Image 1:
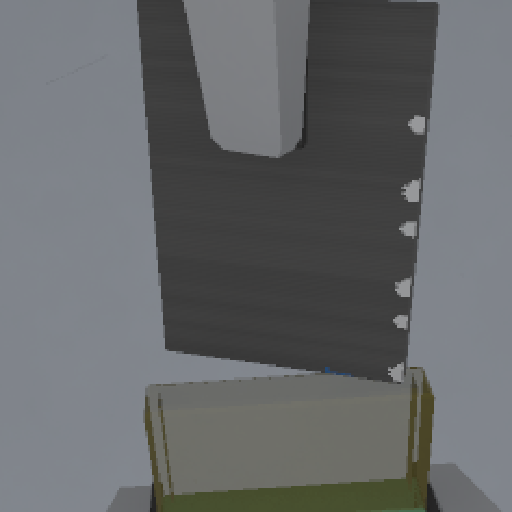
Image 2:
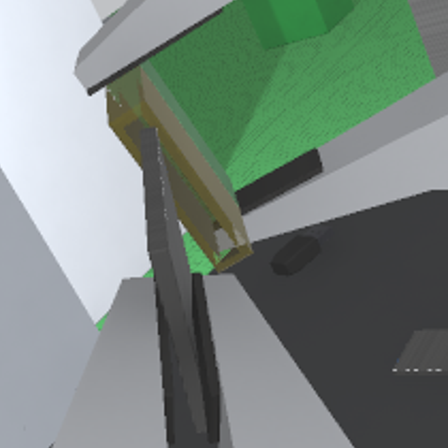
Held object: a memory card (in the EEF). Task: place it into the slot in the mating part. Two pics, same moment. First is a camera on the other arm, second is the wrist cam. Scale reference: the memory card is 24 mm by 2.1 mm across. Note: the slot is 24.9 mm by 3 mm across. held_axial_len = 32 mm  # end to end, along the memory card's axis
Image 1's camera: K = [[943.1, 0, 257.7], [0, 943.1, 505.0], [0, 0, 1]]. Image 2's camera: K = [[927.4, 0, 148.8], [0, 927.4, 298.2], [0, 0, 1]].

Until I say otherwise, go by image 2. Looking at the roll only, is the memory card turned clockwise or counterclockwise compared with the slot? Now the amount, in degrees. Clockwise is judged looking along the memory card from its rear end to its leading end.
20° clockwise
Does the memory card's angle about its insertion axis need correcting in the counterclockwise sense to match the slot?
Yes.
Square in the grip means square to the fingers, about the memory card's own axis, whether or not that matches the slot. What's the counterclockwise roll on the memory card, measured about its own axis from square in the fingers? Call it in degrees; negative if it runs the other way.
12
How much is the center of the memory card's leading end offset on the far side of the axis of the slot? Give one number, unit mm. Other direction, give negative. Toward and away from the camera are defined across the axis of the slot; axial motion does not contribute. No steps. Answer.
1.3
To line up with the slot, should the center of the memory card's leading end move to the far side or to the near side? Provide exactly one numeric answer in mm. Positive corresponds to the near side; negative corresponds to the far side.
1.3
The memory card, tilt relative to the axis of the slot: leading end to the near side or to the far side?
far side
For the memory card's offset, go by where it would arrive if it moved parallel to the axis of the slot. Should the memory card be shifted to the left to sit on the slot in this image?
No
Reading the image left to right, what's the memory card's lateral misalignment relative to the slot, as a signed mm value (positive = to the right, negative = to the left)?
-2.5 mm
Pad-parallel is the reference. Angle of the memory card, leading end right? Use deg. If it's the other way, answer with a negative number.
0
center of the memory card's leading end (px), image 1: [282, 362]
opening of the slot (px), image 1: [287, 388]
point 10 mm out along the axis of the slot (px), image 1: [283, 293]
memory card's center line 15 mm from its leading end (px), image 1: [282, 213]
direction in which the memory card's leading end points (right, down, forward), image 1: [0.01, 0.79, 0.61]
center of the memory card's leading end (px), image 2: [167, 209]
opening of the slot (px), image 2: [184, 193]
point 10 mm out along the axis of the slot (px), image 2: [191, 229]
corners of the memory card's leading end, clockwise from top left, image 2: [139, 129], [155, 125], [193, 282], [179, 285]
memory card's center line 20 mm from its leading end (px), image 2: [176, 287]
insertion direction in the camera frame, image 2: [-0.06, -0.55, 0.83]
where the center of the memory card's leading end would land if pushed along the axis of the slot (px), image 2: [167, 205]
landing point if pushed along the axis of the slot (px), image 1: [283, 373]
